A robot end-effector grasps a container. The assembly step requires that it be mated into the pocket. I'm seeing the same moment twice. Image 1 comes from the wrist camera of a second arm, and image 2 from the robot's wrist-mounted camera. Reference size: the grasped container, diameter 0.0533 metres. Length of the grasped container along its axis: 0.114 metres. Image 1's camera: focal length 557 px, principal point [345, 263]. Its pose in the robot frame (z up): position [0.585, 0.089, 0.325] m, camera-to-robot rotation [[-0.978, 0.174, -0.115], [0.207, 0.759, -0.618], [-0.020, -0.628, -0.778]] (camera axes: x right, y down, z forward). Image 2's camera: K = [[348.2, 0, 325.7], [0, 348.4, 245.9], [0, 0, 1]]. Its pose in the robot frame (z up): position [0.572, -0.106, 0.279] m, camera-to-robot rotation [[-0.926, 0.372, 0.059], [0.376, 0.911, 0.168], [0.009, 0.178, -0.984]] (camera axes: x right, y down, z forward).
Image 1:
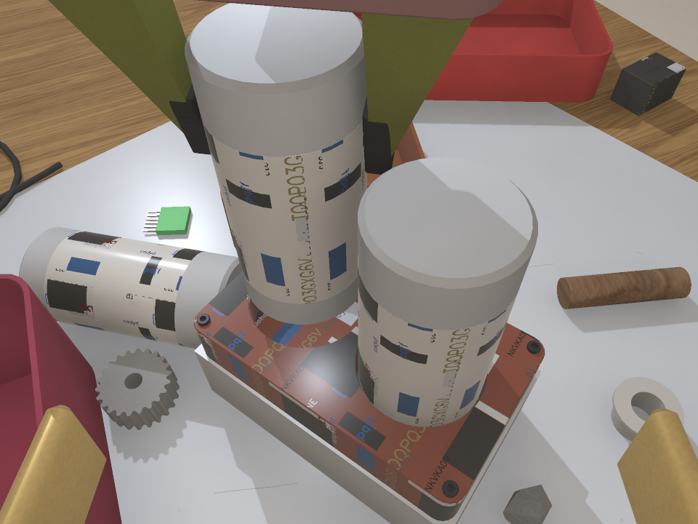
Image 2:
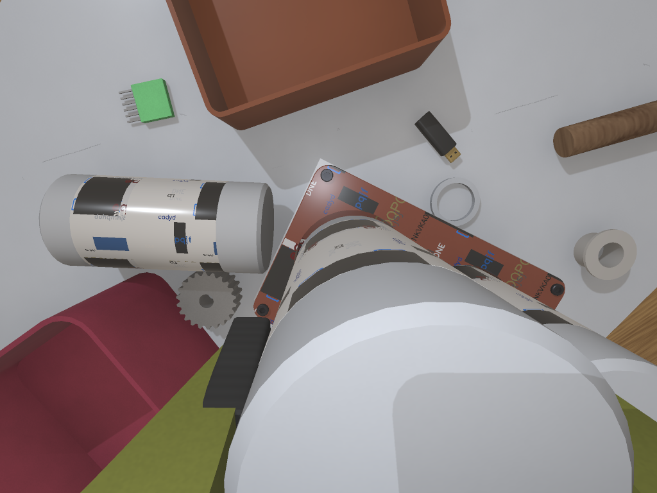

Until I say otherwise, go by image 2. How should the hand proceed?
It's lined up and straight, so slide it straight in.
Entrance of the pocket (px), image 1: [308, 295]
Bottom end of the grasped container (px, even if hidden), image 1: [305, 276]
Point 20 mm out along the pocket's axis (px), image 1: [304, 269]
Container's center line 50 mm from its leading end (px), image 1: [296, 195]
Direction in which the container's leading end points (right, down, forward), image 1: [0.02, 0.63, 0.78]
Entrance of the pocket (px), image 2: [351, 267]
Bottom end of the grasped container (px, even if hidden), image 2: [353, 274]
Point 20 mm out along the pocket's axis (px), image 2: [354, 278]
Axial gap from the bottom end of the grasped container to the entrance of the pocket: 14.3 mm
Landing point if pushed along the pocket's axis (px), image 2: [351, 267]
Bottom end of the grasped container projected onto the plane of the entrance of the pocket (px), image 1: [308, 295]

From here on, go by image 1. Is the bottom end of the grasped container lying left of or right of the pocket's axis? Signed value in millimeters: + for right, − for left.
0.1
